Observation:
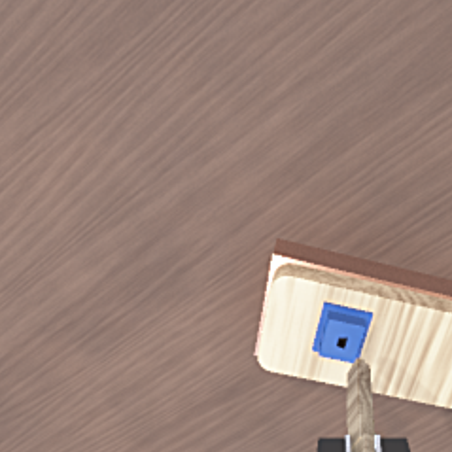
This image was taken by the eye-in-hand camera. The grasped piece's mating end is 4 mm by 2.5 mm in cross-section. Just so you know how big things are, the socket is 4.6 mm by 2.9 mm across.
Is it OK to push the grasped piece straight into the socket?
Not yet. Roll the grasped piece 16° anticlockwise, as seen from its tail end. Move the grasped piece 5 mm to the left and 4 mm toward the viewer. Then slide it straight in.
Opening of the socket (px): (341, 342)
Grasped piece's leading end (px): (357, 361)
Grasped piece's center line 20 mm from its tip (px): (359, 398)
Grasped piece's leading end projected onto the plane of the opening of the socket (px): (357, 352)
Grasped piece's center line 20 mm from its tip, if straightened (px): (359, 398)
